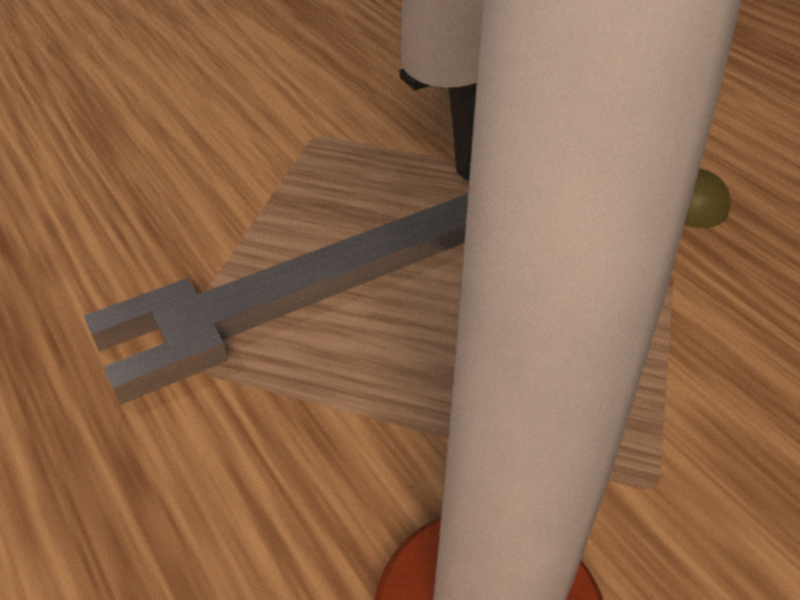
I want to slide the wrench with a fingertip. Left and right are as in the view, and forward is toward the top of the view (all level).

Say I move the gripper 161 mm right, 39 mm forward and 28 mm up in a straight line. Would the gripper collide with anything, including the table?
No
